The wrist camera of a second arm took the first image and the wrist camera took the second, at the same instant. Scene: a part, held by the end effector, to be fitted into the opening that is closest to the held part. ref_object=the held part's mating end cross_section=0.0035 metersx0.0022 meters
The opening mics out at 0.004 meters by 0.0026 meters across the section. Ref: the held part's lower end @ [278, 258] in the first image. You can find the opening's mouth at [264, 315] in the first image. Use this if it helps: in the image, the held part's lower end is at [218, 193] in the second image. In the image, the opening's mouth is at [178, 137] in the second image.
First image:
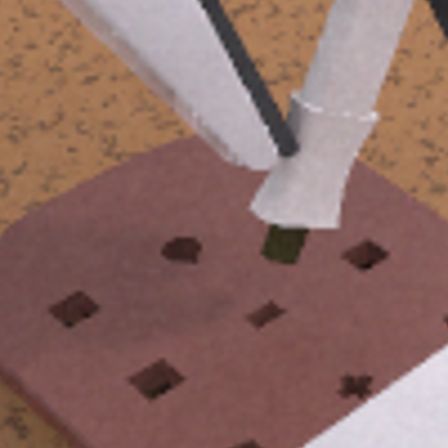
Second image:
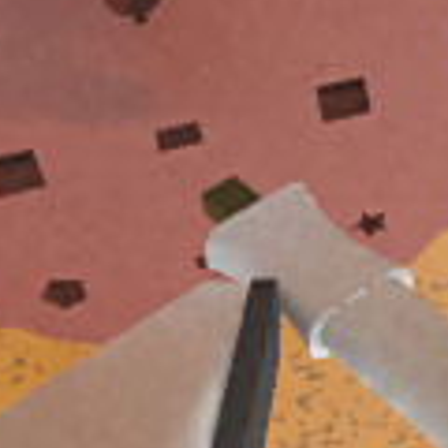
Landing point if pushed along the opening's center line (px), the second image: [209, 135]
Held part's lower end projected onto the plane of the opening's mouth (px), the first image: [286, 306]
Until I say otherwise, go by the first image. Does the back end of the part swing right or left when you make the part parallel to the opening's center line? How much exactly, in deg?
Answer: Left, 27 degrees
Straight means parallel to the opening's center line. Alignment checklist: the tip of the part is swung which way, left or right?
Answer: left
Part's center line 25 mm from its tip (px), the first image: [355, 51]
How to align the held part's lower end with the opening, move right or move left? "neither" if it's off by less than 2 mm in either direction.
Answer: Left
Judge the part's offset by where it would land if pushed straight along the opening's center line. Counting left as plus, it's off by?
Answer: -2 mm
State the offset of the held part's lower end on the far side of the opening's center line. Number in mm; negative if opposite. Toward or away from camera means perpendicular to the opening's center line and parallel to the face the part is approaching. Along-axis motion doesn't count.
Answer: 1
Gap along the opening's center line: 7 mm
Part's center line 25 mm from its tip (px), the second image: [415, 357]
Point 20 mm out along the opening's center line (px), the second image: [202, 308]
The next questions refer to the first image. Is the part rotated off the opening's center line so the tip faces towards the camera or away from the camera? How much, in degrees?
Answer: Towards, 16 degrees
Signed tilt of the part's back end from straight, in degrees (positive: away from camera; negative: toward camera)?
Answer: +16°
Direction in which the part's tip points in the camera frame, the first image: [-0.39, 0.85, 0.34]
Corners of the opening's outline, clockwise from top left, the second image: [152, 131], [197, 121], [204, 142], [159, 152]
